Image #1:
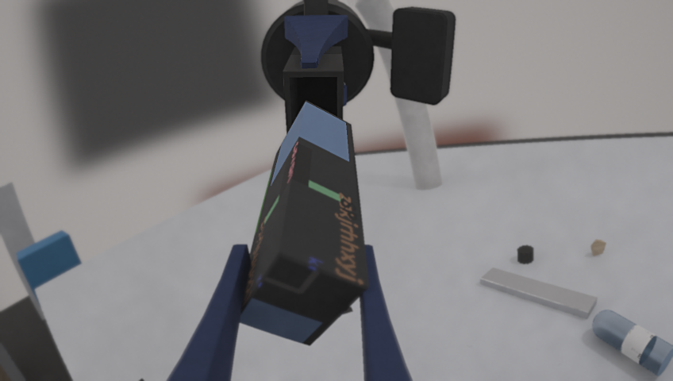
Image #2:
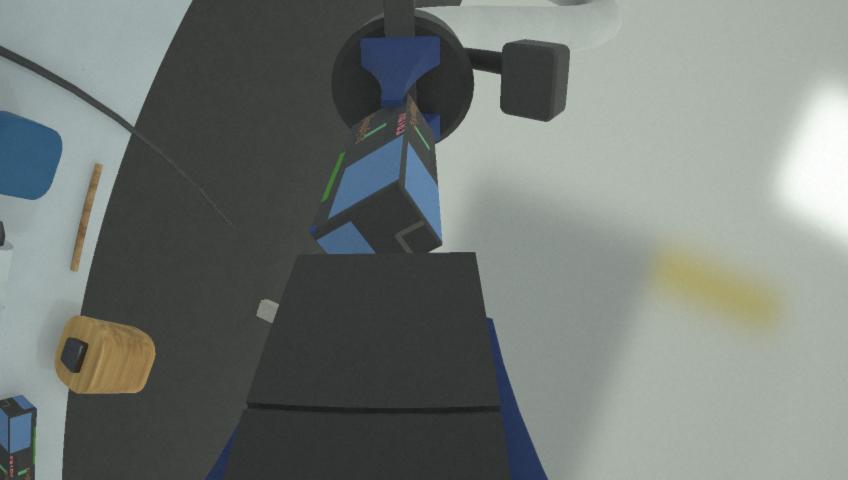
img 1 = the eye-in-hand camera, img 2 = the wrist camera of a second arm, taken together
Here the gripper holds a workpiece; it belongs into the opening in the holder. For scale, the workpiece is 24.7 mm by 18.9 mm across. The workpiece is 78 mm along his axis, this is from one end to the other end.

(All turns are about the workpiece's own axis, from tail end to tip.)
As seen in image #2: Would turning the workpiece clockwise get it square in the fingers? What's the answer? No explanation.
Yes

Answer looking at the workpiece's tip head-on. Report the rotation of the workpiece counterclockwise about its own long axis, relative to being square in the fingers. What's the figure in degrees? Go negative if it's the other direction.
30

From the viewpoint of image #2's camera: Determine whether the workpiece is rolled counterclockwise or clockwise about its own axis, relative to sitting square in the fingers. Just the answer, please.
Counterclockwise
